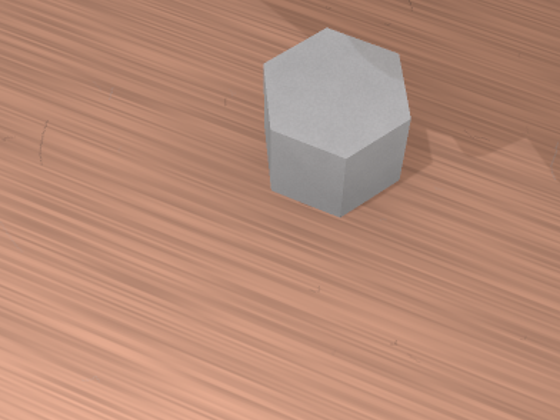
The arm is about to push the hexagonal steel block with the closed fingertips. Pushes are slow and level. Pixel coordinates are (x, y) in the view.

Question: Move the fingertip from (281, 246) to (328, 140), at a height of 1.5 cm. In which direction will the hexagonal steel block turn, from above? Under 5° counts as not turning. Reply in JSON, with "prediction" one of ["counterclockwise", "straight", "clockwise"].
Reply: {"prediction": "straight"}
